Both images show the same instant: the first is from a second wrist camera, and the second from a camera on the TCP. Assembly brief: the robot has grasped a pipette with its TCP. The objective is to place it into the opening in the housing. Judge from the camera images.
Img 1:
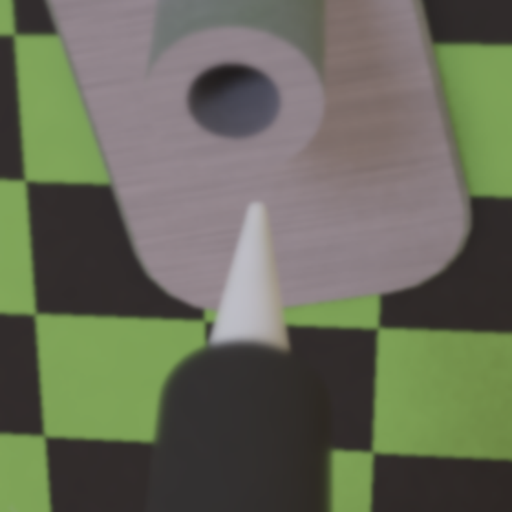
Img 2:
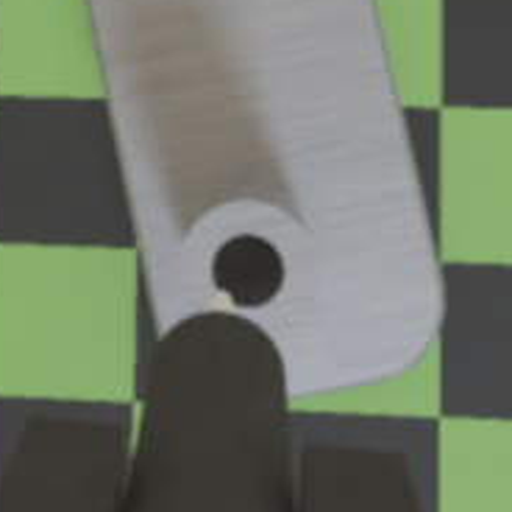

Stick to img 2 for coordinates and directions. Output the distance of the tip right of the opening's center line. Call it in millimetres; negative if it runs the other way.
-2.9

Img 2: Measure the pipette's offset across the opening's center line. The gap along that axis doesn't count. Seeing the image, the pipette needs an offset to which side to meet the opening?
The right

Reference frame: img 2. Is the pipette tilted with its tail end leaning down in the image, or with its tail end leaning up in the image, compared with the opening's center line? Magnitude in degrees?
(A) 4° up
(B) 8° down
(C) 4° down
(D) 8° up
B

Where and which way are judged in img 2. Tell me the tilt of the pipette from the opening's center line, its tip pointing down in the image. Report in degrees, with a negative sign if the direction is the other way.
-8

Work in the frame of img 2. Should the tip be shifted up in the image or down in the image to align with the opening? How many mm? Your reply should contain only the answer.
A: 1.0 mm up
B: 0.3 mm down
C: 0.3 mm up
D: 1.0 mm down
A

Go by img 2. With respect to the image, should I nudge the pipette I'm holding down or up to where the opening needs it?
up
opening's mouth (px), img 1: [233, 101]
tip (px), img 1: [257, 210]
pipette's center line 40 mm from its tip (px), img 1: [239, 499]
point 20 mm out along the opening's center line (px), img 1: [223, 234]
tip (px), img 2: [222, 297]
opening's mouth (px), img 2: [247, 271]
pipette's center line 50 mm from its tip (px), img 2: [212, 453]
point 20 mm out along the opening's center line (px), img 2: [248, 291]
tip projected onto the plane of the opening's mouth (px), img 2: [224, 279]
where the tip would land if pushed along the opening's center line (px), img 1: [264, 92]
